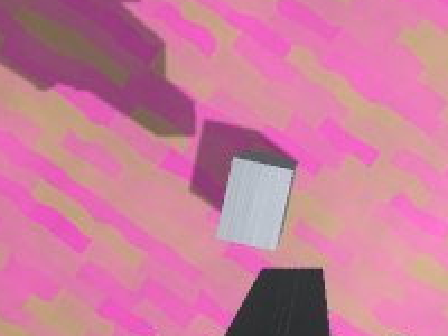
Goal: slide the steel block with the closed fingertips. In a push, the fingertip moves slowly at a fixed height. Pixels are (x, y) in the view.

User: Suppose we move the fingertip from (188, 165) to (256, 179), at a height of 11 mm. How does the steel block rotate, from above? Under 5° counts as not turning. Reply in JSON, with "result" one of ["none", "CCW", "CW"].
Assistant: {"result": "CW"}
